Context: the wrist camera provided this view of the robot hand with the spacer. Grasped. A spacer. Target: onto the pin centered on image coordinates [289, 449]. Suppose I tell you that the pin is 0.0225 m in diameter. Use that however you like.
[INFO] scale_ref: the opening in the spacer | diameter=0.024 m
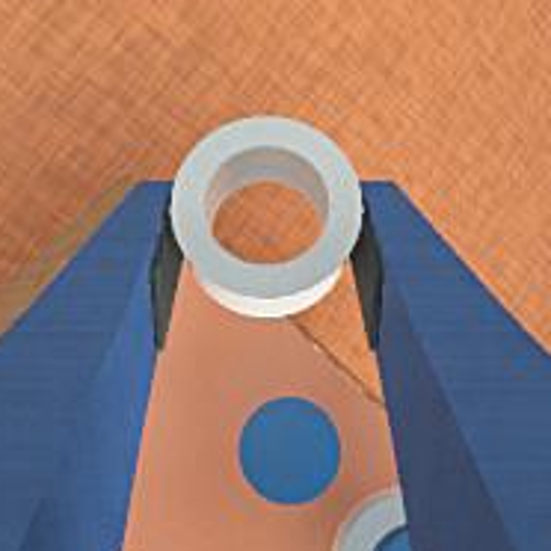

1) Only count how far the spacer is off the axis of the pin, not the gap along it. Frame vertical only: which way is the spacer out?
Toward the top
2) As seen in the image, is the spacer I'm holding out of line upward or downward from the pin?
upward
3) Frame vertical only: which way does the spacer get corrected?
Toward the bottom
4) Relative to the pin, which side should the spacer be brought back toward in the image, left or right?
Right
